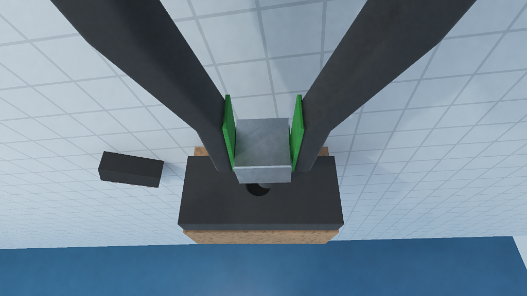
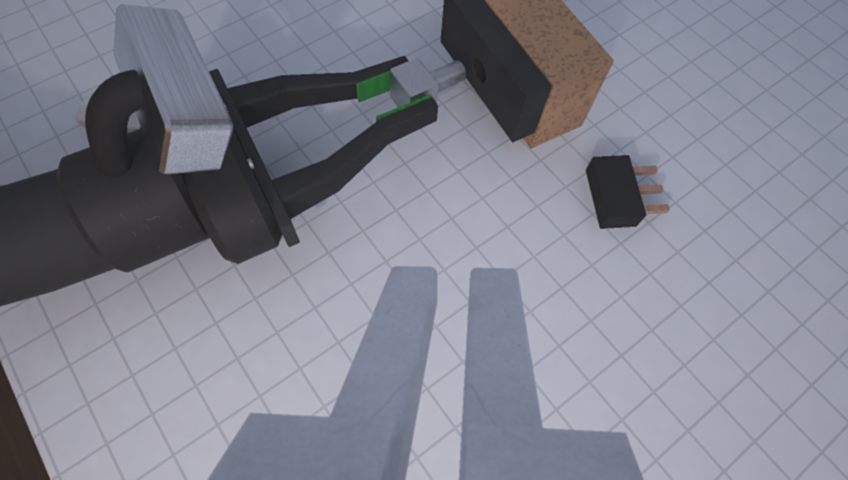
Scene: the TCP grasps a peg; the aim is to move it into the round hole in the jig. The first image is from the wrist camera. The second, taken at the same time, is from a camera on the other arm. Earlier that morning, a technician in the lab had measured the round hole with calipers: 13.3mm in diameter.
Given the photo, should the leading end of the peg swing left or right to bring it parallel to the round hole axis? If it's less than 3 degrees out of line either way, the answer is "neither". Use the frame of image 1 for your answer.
left

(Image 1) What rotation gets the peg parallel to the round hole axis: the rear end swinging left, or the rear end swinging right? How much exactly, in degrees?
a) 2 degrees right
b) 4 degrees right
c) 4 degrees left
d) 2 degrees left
b

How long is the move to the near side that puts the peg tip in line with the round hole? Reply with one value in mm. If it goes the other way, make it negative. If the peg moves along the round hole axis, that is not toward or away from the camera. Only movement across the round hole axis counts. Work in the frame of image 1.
-0.5

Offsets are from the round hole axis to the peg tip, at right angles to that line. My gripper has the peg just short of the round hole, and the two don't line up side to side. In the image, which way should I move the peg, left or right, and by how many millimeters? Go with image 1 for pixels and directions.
Left, 4.4 mm

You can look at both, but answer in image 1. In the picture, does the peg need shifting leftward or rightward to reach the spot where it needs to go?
It needs shifting leftward.

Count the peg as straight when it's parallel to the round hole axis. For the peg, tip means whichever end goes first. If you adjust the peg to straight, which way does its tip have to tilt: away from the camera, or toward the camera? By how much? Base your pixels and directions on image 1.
Toward the camera, 2 degrees

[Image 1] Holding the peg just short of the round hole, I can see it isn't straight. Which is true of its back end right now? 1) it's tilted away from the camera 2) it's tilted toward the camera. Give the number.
2

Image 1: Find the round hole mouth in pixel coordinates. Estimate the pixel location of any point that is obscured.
[258, 183]

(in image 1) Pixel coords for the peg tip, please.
[267, 177]

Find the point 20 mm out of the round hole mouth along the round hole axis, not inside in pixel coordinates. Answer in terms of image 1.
[258, 167]

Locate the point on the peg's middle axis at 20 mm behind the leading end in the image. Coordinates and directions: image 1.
[265, 161]

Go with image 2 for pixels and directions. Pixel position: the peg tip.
[460, 70]

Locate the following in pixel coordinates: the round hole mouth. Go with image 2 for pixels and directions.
[478, 71]

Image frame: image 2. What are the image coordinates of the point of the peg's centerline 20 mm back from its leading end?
[428, 84]

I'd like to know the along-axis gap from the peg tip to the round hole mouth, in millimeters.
9.1 mm

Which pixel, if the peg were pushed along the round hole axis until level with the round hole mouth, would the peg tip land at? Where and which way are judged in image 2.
[474, 64]

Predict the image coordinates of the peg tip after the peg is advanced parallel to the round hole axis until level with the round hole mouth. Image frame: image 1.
[267, 184]
